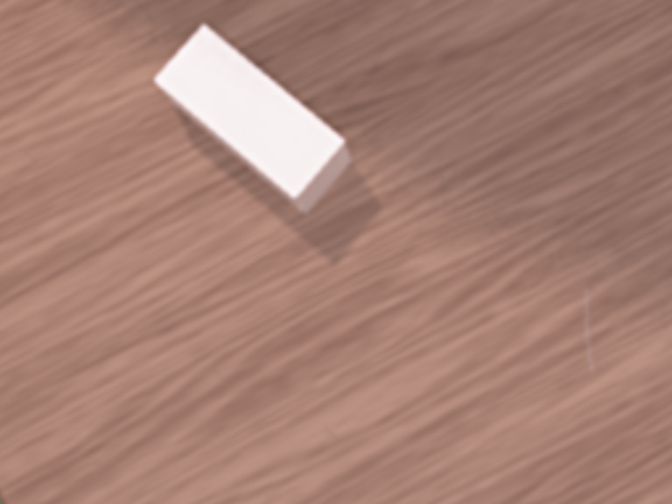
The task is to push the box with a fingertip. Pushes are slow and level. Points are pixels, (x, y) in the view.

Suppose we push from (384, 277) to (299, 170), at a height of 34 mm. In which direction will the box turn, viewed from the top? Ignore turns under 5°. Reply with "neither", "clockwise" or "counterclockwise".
neither
